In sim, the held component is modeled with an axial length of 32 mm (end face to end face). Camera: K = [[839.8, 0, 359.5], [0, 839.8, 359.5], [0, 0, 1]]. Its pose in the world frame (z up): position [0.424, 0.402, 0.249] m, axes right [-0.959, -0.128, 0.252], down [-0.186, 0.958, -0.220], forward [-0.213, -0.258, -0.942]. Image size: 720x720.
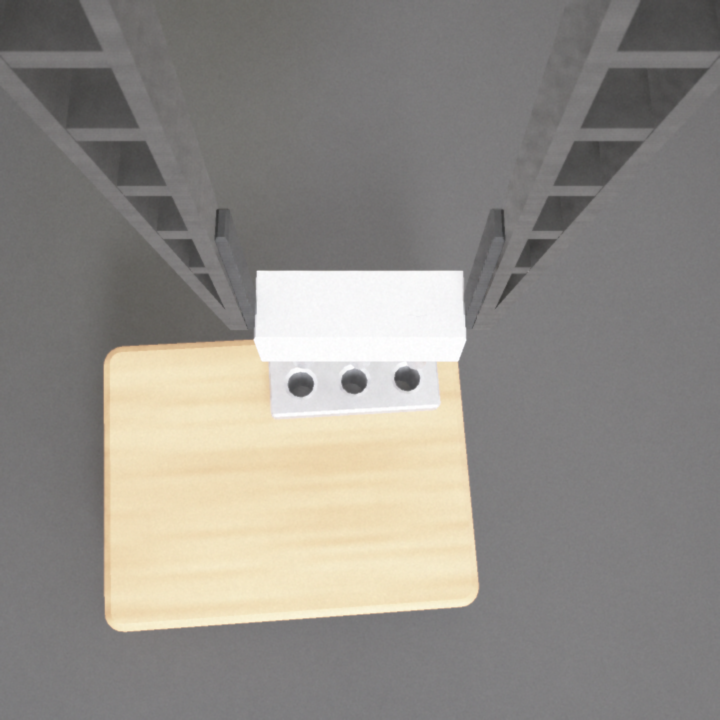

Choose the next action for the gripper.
Swing the held component's back end 3° right and 5° down in the image, pivoting on its leading end. Twist it 4° counterclockwise, as seen from its back end. Shift the held component 0.7 mm left and 2.8 mm down in the image. Then guide it straight in.
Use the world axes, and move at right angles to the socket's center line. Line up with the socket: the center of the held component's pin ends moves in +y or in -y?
+y
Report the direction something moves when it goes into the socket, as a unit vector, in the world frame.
[-0.20, -0.04, -0.98]
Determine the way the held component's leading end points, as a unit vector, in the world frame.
[-0.26, 0.04, -0.96]
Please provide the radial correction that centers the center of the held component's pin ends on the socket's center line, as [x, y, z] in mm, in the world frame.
[0.3, 2.9, -0.2]
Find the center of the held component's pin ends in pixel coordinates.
[359, 358]
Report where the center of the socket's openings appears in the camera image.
[354, 380]
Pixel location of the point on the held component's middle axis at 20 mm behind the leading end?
[359, 327]
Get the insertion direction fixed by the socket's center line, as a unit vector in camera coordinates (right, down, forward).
[-0.05, 0.21, 0.98]
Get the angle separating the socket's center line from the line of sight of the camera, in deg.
11
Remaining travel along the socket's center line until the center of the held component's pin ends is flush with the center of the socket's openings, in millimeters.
Unclear from nearly end-on: probably 4 to 24 mm. A side view would settle it.
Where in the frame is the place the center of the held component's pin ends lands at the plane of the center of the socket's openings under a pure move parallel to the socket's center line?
[357, 368]
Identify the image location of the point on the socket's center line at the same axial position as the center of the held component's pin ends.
[356, 371]
